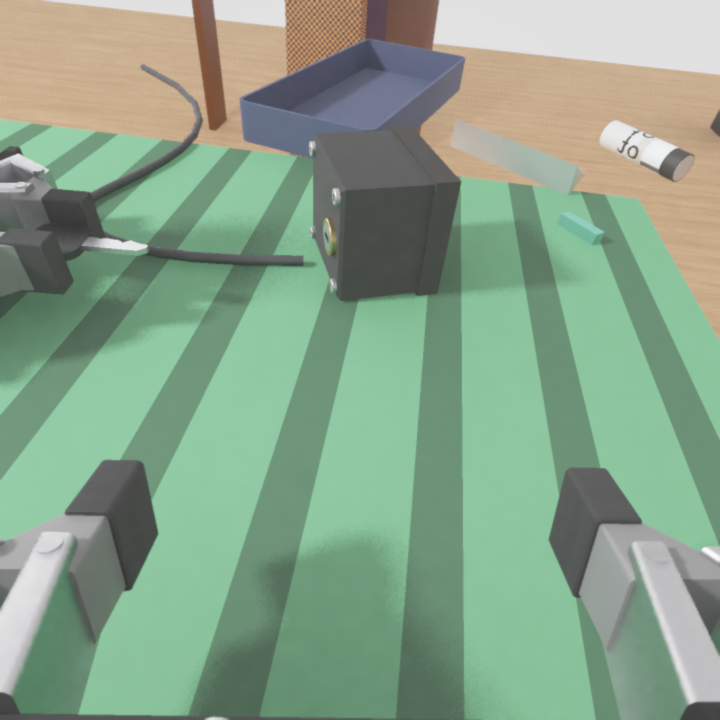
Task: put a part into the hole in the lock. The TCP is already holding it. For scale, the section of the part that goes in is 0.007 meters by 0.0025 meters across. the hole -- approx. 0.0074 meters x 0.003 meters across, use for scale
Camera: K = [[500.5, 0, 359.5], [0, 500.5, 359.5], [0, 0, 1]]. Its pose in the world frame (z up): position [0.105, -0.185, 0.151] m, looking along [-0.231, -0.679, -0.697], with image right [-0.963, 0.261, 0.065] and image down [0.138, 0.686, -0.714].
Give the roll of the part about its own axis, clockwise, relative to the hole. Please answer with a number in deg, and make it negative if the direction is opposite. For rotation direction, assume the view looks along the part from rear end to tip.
1
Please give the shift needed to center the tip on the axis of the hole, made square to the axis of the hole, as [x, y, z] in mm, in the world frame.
[0.0, -2.0, -2.7]
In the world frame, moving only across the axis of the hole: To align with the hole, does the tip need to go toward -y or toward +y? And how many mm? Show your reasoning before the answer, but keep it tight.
Move toward the bottom of the picture ≈ 1.2 mm, along [0.00, 0.52, -0.86]
Move further from the camera ≈ 3.1 mm, along [0.00, -0.86, -0.52]
y: 1.2 × 0.52 + 3.1 × -0.86 = -2.0 mm
Final answer: 2.0 mm -y
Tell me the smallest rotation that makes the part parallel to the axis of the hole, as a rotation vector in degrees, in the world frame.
[0, 0, 18]
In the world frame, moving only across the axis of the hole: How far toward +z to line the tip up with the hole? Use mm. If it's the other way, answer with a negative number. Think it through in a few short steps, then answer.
Move toward the bottom of the picture ≈ 1.2 mm, along [0.00, 0.52, -0.86]
Move further from the camera ≈ 3.1 mm, along [0.00, -0.86, -0.52]
z: 1.2 × -0.86 + 3.1 × -0.52 = -2.6 mm
Final answer: -2.6
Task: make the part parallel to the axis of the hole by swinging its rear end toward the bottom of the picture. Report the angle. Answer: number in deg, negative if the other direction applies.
9
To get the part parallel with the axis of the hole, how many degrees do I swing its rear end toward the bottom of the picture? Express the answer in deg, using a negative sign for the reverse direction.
9
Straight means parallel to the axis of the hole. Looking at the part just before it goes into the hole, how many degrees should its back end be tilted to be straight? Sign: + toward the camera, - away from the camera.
+15°
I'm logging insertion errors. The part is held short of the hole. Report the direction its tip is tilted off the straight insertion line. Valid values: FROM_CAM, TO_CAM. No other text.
TO_CAM
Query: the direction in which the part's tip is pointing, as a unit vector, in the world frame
[-0.95, 0.31, 0.00]
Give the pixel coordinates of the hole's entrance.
(326, 237)
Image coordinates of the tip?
(147, 249)
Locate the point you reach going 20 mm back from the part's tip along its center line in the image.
(99, 244)
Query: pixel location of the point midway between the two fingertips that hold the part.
(77, 241)
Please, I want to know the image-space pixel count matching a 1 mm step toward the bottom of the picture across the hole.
2.2
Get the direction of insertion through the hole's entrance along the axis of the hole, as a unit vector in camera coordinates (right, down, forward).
[0.96, -0.14, 0.23]
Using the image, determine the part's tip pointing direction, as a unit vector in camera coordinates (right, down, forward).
[1.00, 0.08, 0.01]
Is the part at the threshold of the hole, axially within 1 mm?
no
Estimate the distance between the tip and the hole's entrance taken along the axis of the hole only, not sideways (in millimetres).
77.8
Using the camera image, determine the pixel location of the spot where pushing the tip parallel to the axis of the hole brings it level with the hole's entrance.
(327, 234)
